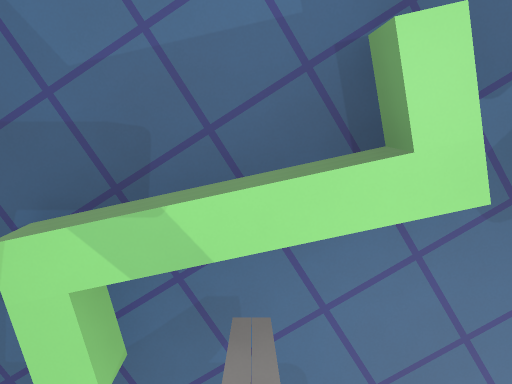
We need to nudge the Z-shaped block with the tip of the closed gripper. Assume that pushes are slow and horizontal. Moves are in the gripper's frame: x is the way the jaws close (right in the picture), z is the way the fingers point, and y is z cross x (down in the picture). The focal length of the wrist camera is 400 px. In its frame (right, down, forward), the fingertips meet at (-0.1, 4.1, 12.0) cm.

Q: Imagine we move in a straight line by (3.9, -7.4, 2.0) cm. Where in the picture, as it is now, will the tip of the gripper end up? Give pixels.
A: (402, 61)

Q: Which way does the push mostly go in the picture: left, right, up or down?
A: up

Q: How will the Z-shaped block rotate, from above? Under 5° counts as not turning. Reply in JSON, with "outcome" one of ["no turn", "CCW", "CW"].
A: {"outcome": "CCW"}

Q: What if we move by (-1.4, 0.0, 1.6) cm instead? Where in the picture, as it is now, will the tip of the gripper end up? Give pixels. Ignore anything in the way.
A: (208, 293)
